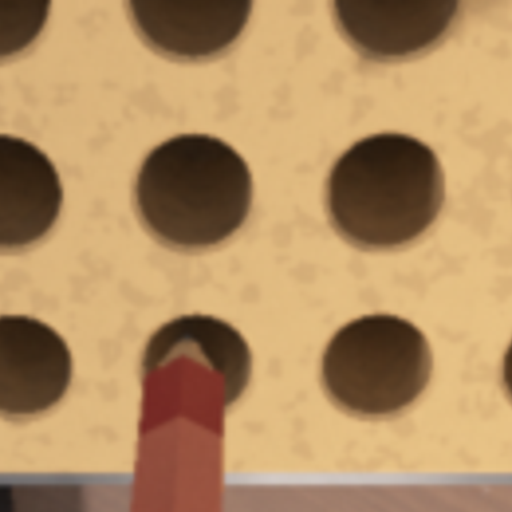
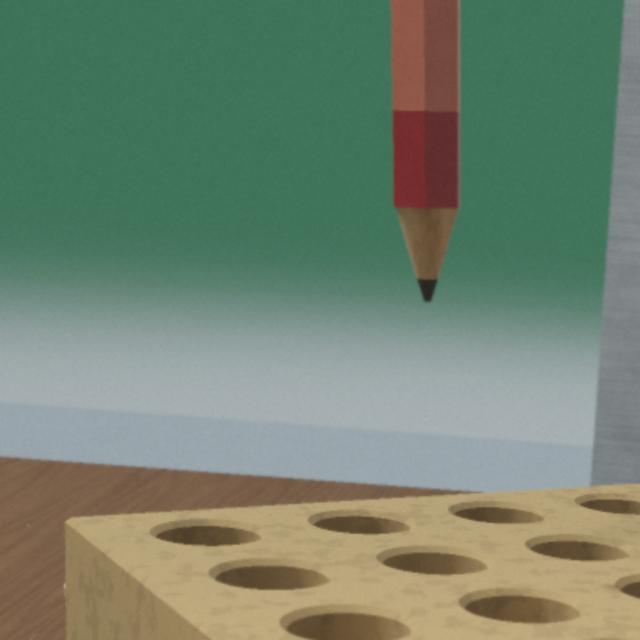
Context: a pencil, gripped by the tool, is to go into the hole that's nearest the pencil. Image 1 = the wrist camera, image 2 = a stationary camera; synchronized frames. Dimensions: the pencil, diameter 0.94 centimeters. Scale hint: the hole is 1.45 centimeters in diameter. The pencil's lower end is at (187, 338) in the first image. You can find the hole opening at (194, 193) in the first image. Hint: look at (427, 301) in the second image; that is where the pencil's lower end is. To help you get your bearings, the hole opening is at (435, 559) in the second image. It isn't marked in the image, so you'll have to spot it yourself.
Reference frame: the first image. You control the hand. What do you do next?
Swing the pencil's tail end 3 deg nearer to the camera, pivoting on its leading end. Move the pencil 3.0 mm nearer to the camera. Then slide it straight in.
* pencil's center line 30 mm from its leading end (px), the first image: (178, 493)
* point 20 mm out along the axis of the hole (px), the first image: (190, 256)
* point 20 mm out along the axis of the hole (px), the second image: (442, 415)
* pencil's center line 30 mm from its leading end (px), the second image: (426, 60)
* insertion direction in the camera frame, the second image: [-0.07, 0.97, 0.24]
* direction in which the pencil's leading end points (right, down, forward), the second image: [-0.03, 0.96, 0.27]
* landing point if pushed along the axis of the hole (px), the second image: (416, 561)
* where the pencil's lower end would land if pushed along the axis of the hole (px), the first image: (195, 216)
